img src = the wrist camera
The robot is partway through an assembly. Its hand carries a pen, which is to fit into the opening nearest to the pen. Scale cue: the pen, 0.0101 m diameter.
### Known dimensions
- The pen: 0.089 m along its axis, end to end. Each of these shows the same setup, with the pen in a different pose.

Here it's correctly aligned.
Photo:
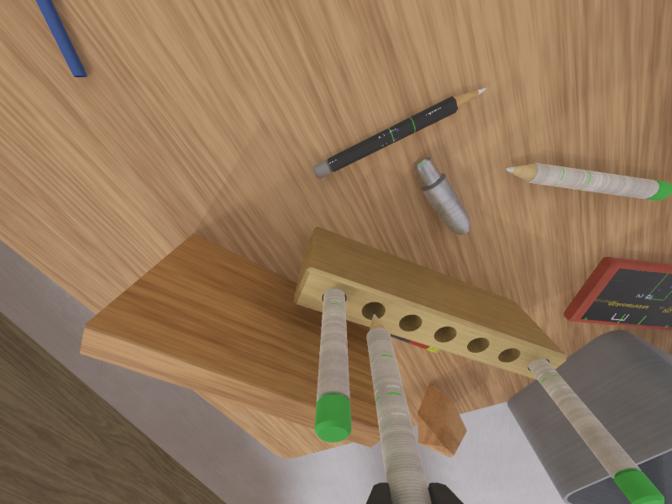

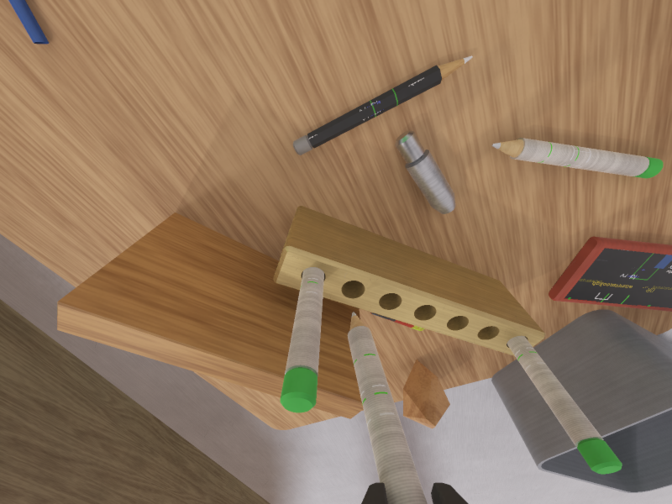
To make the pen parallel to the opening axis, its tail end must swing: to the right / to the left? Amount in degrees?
left, 8°
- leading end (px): (353, 312)
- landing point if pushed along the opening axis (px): (352, 299)

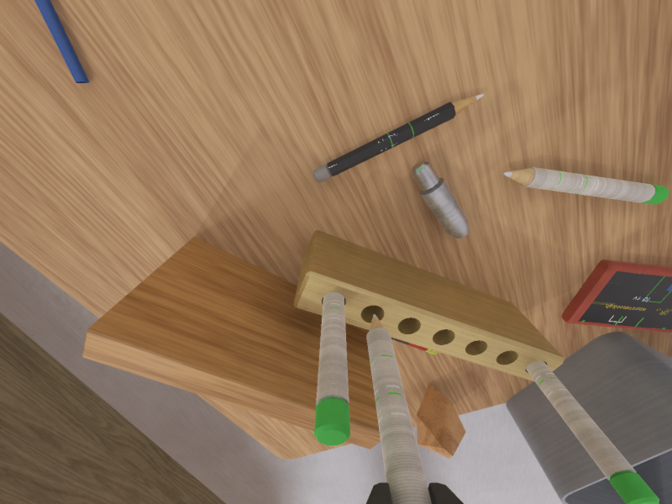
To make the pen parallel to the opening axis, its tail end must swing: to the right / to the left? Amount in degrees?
0°
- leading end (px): (374, 314)
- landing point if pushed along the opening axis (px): (373, 310)
